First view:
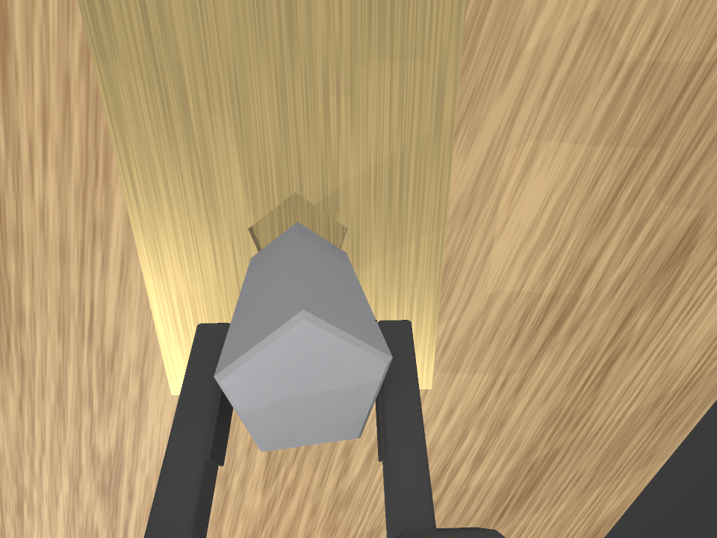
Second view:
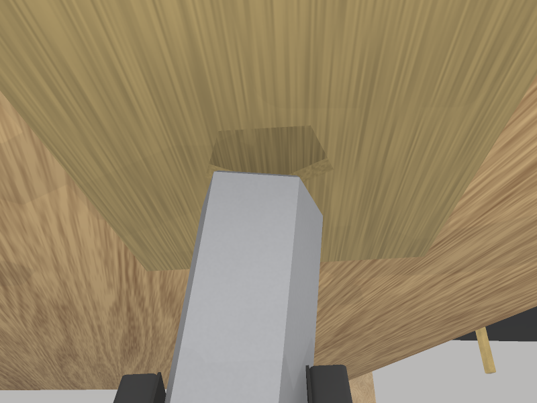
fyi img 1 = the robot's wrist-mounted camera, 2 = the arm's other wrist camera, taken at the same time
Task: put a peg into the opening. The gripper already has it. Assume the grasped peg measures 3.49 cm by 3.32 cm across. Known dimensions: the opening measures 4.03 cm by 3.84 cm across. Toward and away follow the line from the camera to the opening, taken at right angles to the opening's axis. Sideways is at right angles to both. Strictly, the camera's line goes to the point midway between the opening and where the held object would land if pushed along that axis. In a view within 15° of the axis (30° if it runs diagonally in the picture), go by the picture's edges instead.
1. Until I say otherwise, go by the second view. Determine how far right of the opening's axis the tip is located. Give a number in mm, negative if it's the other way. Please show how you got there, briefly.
Tip at (260, 198), opening at (268, 162)
Gap along the axis ≈ 15.0 mm
Pushed straight in, it lands at (259, 153)
Its miss has a component of 8.2 px left
Scale that way ≈ 3.38 px/mm
Offset = 8.2 / 3.38 = 2.4 mm
=> -2.4

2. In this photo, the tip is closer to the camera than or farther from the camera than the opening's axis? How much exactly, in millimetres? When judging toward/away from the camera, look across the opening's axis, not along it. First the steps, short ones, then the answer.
The second view: tip at (260, 198), opening at (268, 162)
The first view: tip at (300, 268), opening at (298, 243)
Let g be the gap along the axis, d the offset away from the second view's camera, and s the offset to the right in the second view
s ≈ -2.4 mm
In the second view it looks 10.0 mm out along the axis: 0.84 g + 0.54 d + 0.01 s = 10.0
In the first view it looks 8.3 mm out along the axis: 0.32 g - 0.87 d + 0.36 s = 8.3
Solving: g = 15.1 mm, d = -5.0 mm
=> closer, 5.0 mm

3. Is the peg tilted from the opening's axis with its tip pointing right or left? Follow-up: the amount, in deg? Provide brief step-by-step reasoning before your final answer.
Tip at (260, 198)
50 mm back along its center line: (235, 390)
If it were straight, that would be at (266, 391)
The difference has a component of 31.2 px left
At about 4.37 px/mm, that's 31.2 / 4.37 = 7.1 mm
Its rear end leans asin(7.1 / 50) = 8° that way, so its tip points right
=> right, 8°

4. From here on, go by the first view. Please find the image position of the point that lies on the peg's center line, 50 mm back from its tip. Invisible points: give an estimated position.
(305, 340)

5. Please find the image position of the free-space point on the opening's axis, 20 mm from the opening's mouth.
(291, 260)

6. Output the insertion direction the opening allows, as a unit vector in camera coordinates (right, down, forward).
[-0.03, -0.36, 0.93]

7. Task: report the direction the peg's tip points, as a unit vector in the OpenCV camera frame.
[-0.17, -0.36, 0.92]

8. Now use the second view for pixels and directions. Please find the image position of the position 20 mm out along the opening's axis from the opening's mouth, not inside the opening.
(270, 222)

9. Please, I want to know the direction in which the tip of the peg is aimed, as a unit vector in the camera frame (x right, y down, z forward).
[0.11, -0.88, 0.47]

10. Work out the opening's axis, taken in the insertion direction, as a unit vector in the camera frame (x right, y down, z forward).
[-0.04, -0.88, 0.47]

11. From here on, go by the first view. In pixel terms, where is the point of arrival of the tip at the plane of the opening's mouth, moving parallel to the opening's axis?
(304, 255)
